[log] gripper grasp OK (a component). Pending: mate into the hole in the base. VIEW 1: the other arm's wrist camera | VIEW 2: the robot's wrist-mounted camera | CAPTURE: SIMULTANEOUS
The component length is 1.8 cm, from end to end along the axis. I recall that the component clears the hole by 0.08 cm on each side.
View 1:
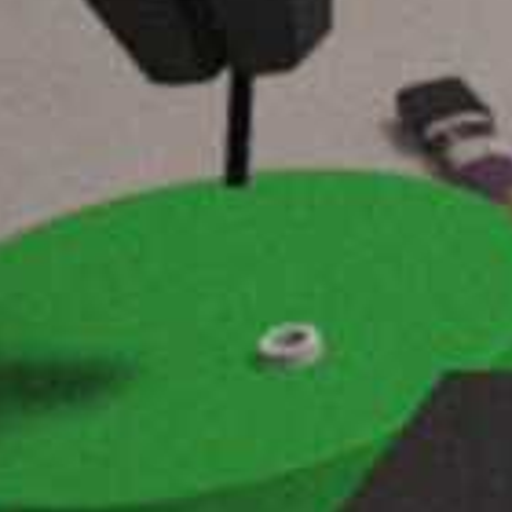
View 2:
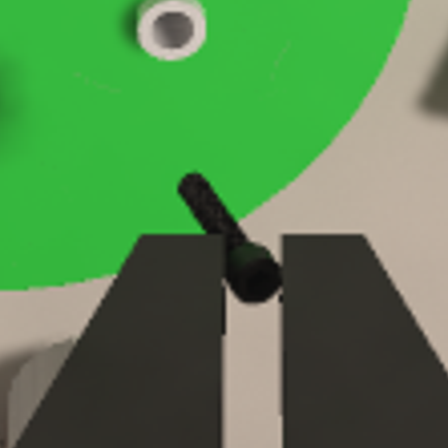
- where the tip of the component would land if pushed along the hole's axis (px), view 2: (169,59)
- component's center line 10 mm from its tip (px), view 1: (240,103)
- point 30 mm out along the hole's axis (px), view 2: (203,201)
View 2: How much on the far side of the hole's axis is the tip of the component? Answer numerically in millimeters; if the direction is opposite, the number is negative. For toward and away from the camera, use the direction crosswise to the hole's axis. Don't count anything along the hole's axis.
3.4
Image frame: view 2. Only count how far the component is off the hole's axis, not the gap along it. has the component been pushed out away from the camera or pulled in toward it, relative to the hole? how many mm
pushed out away from the camera, 3.4 mm
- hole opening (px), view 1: (289,338)
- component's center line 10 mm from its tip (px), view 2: (227,238)
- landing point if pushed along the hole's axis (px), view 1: (274,353)
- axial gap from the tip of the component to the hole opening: 22.6 mm
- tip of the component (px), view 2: (191,185)
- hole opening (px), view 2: (172,30)
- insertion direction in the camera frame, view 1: [0.08, 0.88, 0.46]
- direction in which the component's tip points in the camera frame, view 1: [-0.16, 0.90, 0.41]
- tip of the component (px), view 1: (235,183)
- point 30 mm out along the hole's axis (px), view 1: (239,113)
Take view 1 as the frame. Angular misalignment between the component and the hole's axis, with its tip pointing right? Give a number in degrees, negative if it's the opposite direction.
-14
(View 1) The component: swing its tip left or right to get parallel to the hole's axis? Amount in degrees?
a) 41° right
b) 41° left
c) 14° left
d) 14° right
d
